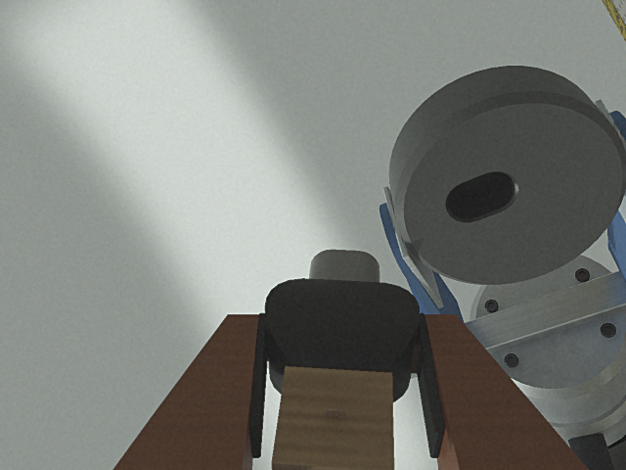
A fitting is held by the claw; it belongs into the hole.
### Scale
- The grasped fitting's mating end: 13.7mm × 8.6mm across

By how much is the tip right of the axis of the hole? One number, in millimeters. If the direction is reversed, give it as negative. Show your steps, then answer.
Tip at (345, 265), hole at (481, 197)
Gap along the axis ≈ 24.5 mm
Pushed straight in, it lands at (340, 198)
Its miss has a component of 137.7 px left
Scale that way ≈ 4.42 px/mm
Offset = 137.7 / 4.42 = 31.2 mm
Final answer: -31.2

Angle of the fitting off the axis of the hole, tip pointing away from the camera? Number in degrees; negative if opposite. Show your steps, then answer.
Tip at (345, 265)
30 mm back along its center line: (337, 388)
If it were straight, that would be at (352, 384)
The difference has a component of 2.3 px away from the camera
At about 4.27 px/mm, that's 2.3 / 4.27 = 0.5 mm
Its back end leans asin(0.5 / 30) = 1° that way, so its tip points towards the camera
Final answer: -1

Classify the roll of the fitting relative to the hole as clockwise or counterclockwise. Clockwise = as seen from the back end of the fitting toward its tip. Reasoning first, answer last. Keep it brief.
Across its tip, its midline runs from (312, 264) to (377, 267)
Matched to the hole, that would run from (316, 274) to (375, 256)
So it's rolled about 26° clockwise
Final answer: Clockwise

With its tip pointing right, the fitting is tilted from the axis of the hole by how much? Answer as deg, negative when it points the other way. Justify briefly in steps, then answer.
Tip at (345, 265)
30 mm back along its center line: (337, 388)
If it were straight, that would be at (352, 384)
The difference has a component of 16.3 px left
At about 6.15 px/mm, that's 16.3 / 6.15 = 2.7 mm
Its back end leans asin(2.7 / 30) = 5° that way, so its tip points right
Final answer: 5
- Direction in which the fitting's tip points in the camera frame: [0.08, -0.62, 0.78]
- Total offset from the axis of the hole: 32.4 mm
